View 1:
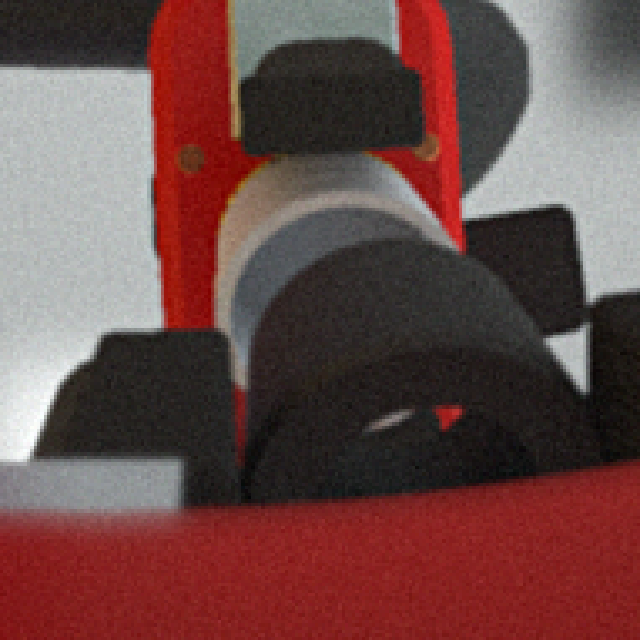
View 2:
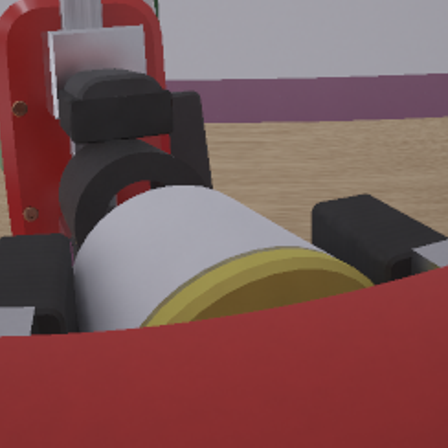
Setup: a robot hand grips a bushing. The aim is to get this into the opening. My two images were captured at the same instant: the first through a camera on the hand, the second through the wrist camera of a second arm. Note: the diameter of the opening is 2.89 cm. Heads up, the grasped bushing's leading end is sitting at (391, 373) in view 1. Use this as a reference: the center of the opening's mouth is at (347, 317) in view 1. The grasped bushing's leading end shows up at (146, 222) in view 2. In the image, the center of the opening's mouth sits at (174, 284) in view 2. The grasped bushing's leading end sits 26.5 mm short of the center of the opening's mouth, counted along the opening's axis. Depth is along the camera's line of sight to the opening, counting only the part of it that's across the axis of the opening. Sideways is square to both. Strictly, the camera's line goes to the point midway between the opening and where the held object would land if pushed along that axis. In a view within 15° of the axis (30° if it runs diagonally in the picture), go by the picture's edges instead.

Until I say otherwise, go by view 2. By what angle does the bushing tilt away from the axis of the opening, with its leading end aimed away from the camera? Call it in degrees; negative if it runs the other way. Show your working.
Leading end at (146, 222)
20 mm back along its center line: (123, 199)
If it were straight, that would be at (122, 196)
The difference has a component of 3.3 px away from the camera
At about 4.05 px/mm, that's 3.3 / 4.05 = 0.8 mm
Its tail end leans asin(0.8 / 20) = 2° that way, so its leading end points toward the camera
Answer: -2
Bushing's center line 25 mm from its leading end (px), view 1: (426, 492)
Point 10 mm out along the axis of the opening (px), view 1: (356, 346)
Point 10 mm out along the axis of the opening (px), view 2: (155, 261)
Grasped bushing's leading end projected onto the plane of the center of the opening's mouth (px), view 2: (193, 271)
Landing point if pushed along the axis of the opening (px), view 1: (359, 291)
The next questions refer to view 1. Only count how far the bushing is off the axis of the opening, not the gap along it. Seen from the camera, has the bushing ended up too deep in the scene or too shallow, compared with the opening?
Too shallow
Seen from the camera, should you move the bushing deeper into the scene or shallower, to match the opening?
Deeper
